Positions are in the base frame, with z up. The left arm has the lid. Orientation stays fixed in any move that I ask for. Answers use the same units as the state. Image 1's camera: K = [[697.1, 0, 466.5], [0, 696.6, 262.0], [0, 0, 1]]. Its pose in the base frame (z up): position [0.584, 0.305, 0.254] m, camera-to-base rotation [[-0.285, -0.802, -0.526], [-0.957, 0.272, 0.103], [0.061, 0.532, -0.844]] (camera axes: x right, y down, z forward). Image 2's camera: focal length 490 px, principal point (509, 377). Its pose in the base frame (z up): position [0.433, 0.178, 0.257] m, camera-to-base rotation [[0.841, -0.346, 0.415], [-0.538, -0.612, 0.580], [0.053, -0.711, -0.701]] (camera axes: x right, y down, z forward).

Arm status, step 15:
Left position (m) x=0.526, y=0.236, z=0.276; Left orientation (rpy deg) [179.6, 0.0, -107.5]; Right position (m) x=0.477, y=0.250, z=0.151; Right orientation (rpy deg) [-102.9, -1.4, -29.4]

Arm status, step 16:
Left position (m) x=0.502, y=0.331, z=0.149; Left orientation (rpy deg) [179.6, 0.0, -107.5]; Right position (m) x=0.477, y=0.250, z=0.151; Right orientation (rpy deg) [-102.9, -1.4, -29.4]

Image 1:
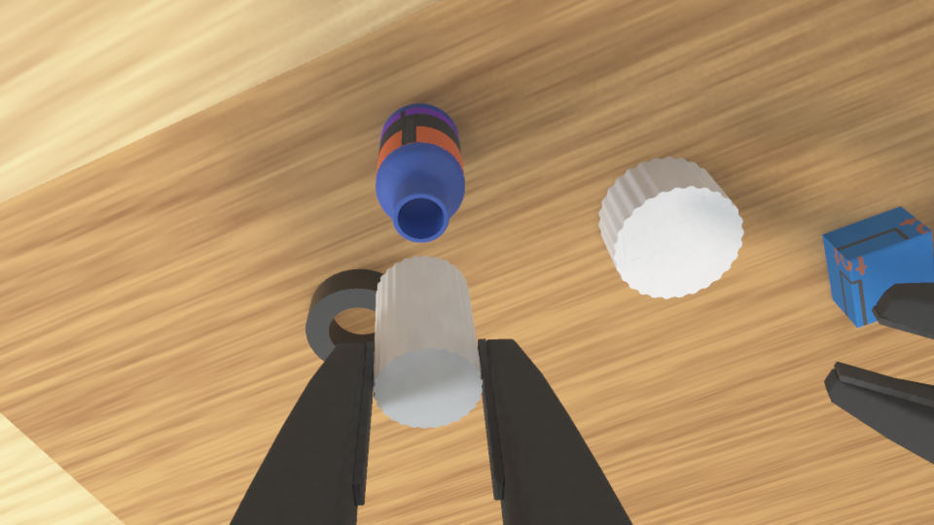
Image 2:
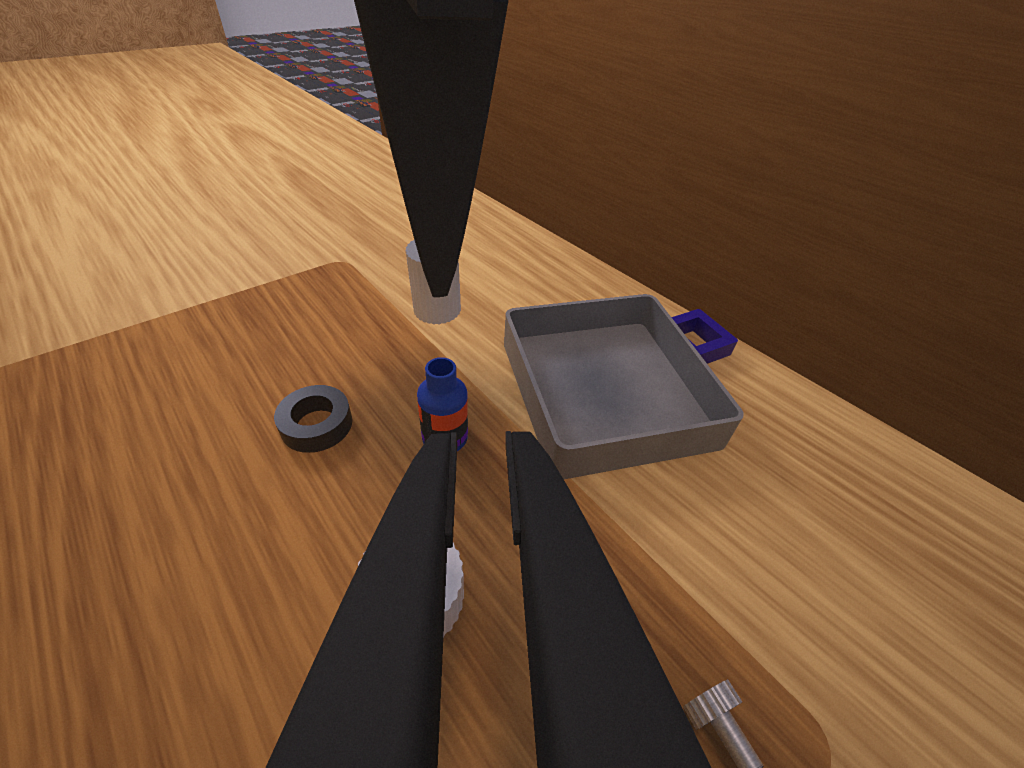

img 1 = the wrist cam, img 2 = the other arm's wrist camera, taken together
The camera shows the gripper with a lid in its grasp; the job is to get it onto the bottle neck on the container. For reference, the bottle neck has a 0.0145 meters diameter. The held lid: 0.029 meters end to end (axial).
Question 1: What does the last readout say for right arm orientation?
[-102.9, -1.4, -29.4]

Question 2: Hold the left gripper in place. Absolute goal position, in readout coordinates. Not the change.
x=0.502, y=0.331, z=0.149
